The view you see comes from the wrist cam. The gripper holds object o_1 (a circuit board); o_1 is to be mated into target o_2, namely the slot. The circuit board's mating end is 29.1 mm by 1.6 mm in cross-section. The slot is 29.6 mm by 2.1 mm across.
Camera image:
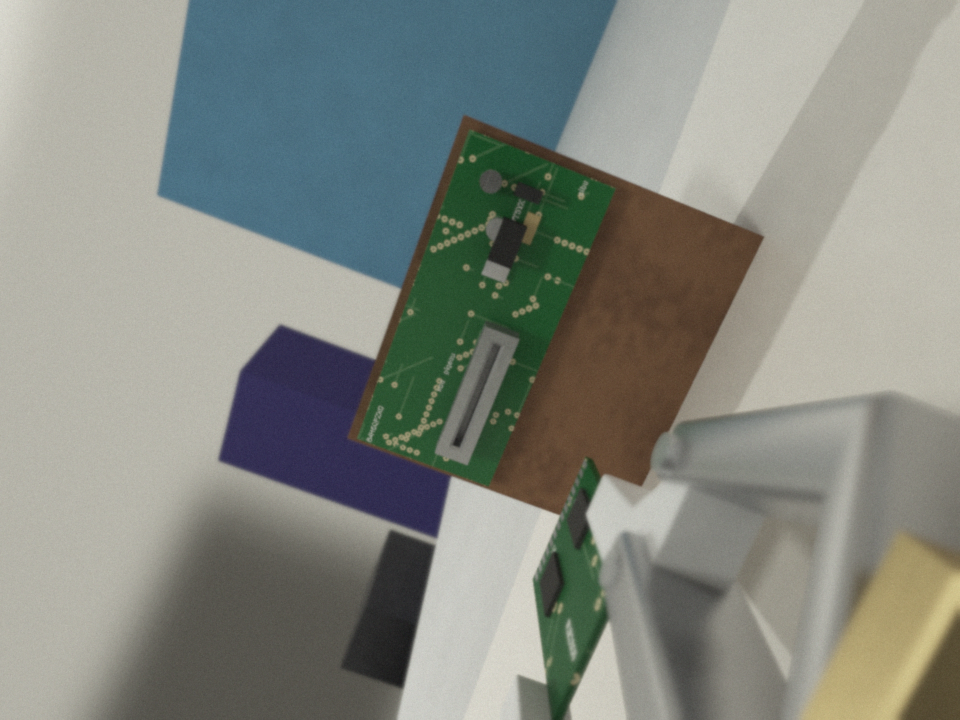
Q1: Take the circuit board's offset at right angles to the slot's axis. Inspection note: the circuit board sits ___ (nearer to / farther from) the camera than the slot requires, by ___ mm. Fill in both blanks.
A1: Farther from, 14.2 mm
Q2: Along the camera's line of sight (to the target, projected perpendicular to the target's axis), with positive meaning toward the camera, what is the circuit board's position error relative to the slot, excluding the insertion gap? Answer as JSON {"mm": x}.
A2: {"mm": -14.2}
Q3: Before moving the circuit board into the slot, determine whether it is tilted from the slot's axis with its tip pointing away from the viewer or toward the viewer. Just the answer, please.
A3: Away
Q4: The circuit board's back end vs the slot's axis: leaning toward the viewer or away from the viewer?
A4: Toward
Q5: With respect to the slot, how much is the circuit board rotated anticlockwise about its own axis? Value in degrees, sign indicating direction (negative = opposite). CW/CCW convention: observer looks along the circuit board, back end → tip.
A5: 0
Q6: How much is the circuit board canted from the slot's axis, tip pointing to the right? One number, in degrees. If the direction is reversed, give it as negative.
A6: -1
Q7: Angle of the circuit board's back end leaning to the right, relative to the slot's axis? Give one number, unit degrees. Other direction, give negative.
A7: 1
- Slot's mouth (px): (476, 397)
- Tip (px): (562, 519)
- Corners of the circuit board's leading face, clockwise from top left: (585, 455), (592, 458), (539, 581), (532, 578)
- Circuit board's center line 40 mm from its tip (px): (589, 623)
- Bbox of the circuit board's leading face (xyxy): [532, 455, 592, 581]
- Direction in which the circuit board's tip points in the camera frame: [0.00, -0.19, 0.98]
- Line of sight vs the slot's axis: 19°
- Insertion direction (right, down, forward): [0.02, -0.27, 0.96]
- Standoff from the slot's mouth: 39.8 mm
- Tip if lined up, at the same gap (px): (470, 460)
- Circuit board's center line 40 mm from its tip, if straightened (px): (583, 643)
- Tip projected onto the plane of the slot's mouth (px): (549, 446)
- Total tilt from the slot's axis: 5°
